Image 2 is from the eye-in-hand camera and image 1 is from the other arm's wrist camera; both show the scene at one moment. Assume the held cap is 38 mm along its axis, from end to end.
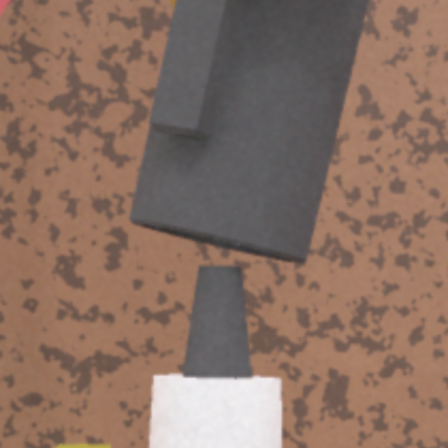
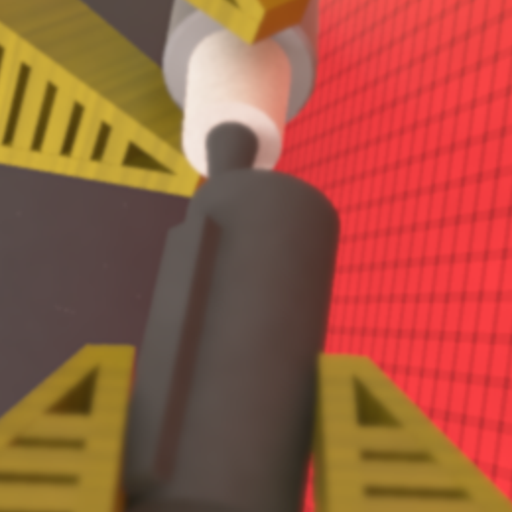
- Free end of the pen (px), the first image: (220,266)
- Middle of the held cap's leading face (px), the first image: (217,243)
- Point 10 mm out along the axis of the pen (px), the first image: (222,148)
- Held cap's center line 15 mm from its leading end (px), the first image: (256,75)
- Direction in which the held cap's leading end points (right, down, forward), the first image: [-0.23, 0.97, 0.11]
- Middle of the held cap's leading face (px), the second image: (264,219)
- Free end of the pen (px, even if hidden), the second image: (226,196)
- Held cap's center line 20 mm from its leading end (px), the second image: (236,376)
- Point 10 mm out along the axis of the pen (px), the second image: (219,258)
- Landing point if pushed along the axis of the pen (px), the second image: (265,206)
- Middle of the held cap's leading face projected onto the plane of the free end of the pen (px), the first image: (216,268)
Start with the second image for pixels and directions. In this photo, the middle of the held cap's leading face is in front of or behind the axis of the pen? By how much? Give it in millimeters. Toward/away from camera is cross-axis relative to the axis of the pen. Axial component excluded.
Behind, 1 mm
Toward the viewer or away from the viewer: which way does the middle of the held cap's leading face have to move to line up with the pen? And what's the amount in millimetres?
Toward, 1 mm
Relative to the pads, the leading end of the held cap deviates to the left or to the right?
Right
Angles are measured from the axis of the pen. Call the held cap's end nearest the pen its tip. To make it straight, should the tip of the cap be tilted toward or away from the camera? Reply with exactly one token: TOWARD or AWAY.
AWAY
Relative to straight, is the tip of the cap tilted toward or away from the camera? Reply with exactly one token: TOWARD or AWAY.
TOWARD
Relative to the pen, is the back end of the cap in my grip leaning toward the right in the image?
No
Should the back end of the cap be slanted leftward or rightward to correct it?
It should be slanted rightward.
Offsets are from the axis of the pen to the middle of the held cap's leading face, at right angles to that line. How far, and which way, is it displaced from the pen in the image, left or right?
4 mm right
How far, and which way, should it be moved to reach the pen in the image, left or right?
4 mm left
